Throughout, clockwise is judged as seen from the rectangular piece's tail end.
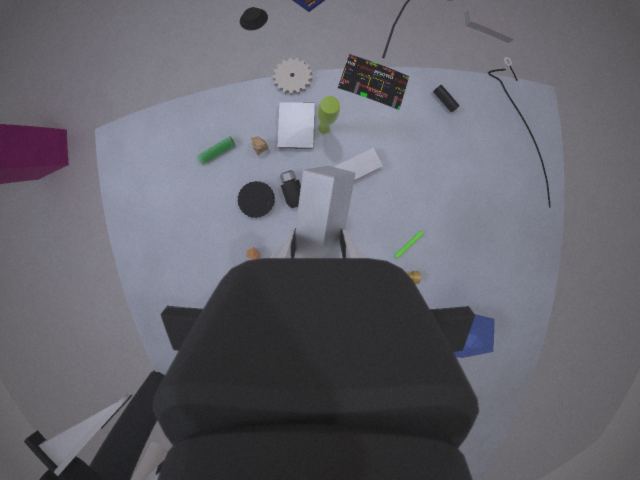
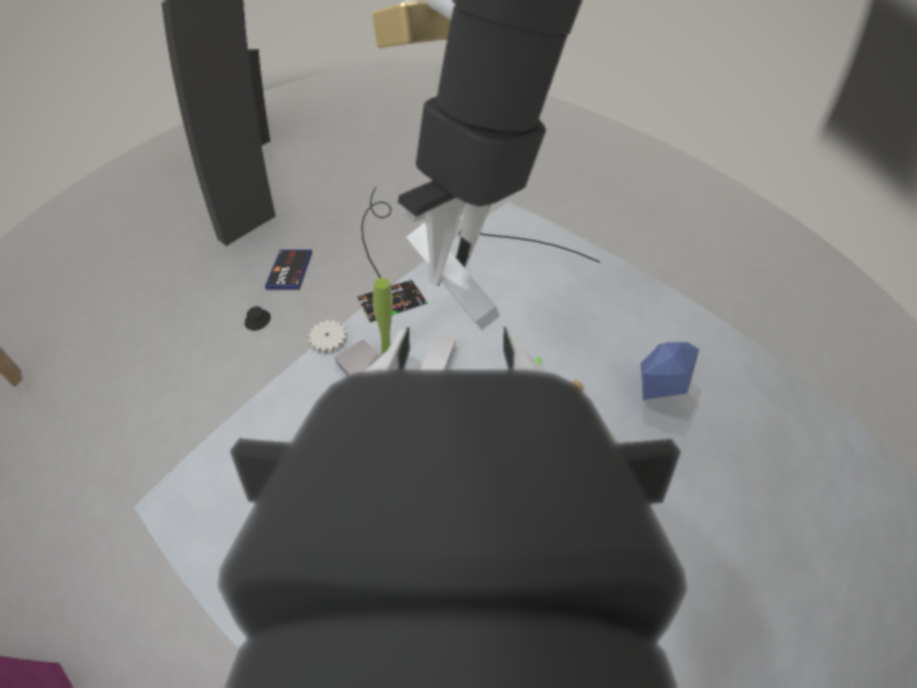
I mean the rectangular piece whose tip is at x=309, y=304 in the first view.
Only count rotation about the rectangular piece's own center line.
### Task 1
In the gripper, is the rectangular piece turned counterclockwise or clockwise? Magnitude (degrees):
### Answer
Clockwise, 30°

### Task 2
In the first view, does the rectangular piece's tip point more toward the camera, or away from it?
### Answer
Away
